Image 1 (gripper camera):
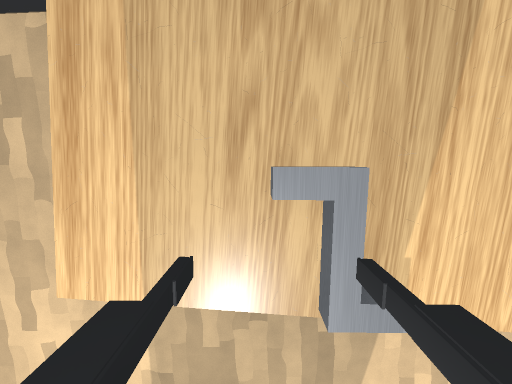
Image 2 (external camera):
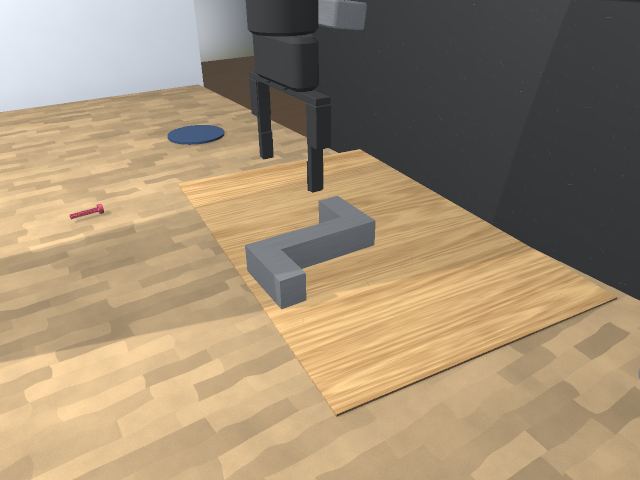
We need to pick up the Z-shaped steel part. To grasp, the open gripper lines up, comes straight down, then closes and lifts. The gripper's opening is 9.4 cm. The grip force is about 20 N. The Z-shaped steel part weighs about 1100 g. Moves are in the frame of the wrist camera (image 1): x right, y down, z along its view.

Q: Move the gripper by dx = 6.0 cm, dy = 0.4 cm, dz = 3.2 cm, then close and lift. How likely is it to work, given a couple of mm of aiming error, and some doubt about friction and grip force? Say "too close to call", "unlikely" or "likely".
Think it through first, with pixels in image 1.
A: Open fingertips: (289, 257) and (421, 258)
Their height above the table: 3.5 cm
Way in: clear.
Between the pads: nothing. They close 0.7 cm short of it.
Answer: unlikely
